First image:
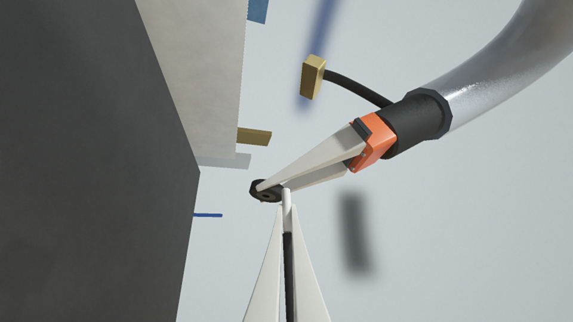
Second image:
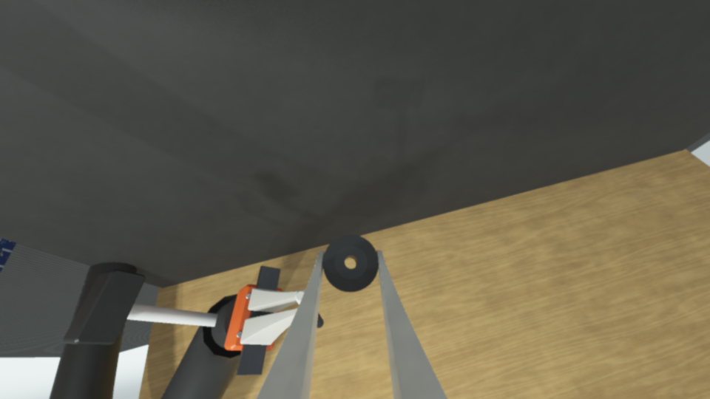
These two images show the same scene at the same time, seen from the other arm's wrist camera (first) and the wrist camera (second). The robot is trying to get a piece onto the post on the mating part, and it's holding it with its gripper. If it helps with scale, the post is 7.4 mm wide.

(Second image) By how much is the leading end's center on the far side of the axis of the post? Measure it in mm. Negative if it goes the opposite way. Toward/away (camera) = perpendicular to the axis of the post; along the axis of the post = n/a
7.9
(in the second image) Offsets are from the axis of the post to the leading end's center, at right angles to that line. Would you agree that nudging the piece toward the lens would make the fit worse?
No
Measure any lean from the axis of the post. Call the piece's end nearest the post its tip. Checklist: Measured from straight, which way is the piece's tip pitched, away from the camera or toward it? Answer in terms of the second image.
The tip is pitched 14° away from the camera.
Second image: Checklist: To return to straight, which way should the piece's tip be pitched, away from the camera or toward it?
The tip should be pitched 14° toward the camera.
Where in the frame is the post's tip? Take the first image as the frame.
[285, 189]
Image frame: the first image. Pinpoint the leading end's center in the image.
[265, 196]
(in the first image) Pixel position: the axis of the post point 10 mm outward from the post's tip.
[285, 178]
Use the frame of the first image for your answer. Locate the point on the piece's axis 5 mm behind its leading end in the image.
[266, 191]
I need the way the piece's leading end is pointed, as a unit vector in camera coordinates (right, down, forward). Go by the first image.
[-0.16, 0.83, -0.54]
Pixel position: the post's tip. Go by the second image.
[300, 295]
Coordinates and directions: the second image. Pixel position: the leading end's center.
[349, 264]
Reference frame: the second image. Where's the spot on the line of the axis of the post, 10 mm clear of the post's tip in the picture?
[297, 291]
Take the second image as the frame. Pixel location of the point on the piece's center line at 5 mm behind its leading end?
[350, 263]
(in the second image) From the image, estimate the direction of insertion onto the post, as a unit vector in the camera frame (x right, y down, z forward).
[-0.01, 0.57, 0.82]
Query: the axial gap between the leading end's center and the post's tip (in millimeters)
4.4 mm
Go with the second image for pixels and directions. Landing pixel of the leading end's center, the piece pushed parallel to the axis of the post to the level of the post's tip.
[349, 266]
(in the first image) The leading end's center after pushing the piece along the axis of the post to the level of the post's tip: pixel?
[265, 200]
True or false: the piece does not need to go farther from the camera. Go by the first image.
True
